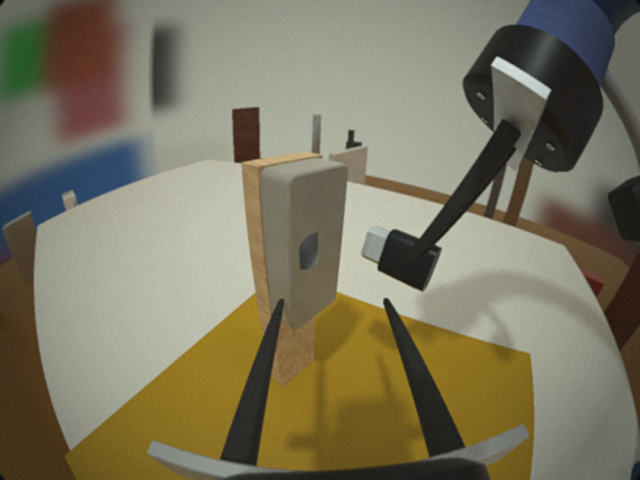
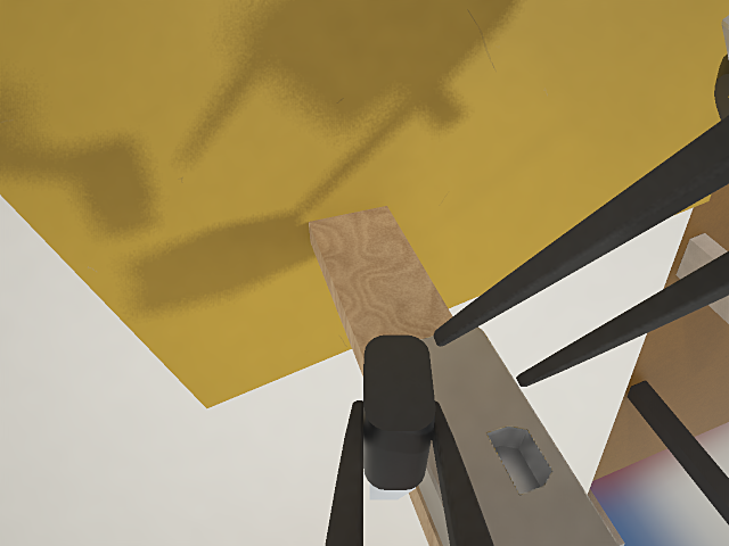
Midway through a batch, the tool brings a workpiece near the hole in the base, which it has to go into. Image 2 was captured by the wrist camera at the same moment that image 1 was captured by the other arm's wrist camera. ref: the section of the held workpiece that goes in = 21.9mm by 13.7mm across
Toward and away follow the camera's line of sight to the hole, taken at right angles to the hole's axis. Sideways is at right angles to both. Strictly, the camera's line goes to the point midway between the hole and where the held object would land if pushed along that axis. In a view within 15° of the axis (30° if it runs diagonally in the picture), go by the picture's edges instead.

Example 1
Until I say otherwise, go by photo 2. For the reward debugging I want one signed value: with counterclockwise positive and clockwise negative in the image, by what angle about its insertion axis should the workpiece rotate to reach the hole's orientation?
18°
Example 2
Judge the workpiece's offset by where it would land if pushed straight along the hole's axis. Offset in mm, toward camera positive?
23.9 mm
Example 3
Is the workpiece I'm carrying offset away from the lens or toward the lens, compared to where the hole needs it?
It's offset toward the lens.
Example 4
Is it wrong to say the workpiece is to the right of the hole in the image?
Yes
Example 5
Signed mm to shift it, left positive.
-38.0 mm
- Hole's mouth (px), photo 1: [308, 253]
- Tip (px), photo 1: [368, 241]
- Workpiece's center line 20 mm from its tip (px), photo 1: [395, 253]
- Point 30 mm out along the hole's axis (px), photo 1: [353, 276]
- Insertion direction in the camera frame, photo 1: [-0.74, -0.36, 0.56]
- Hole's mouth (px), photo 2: [521, 456]
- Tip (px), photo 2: [391, 464]
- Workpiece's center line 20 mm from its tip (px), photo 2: [394, 431]
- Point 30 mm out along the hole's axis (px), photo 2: [542, 408]
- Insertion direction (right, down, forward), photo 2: [0.00, 0.71, 0.70]
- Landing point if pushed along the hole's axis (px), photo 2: [390, 480]
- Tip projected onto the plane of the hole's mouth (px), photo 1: [354, 235]
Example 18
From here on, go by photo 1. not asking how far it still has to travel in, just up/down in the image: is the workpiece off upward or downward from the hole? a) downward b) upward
b
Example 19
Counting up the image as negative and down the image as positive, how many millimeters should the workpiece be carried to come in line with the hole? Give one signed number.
+21.3 mm
